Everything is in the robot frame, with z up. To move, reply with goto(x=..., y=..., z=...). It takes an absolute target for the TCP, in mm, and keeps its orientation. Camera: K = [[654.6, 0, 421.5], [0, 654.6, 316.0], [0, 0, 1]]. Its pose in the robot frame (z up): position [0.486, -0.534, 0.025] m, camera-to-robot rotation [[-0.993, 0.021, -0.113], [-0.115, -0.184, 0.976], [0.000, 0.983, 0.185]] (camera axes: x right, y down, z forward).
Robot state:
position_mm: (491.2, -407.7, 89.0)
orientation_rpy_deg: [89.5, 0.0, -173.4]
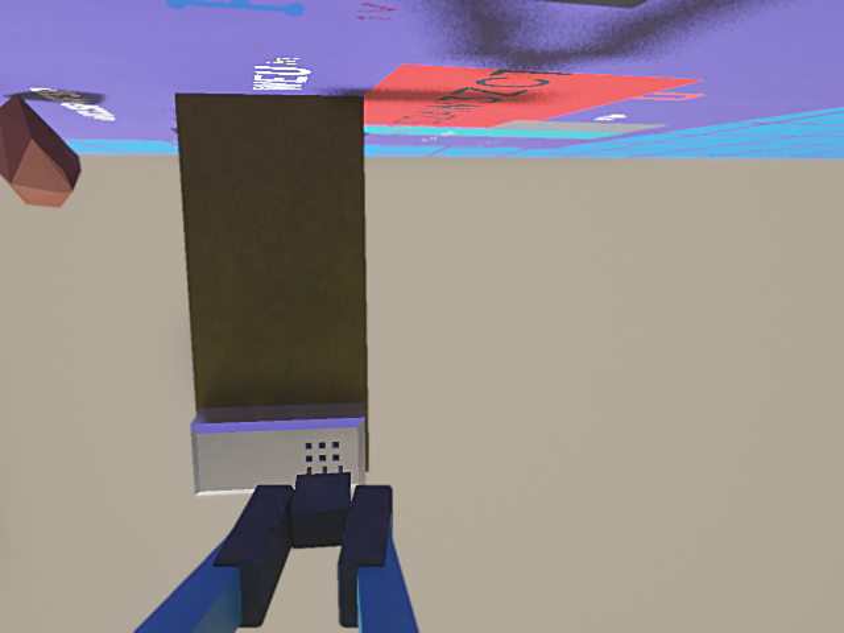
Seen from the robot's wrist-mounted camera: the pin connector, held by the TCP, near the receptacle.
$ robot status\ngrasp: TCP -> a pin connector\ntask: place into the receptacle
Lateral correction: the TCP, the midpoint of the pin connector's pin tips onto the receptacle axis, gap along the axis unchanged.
goto(x=492.6, y=-407.7, z=91.4)
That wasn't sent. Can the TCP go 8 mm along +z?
goto(x=491.2, y=-407.7, z=97.0)
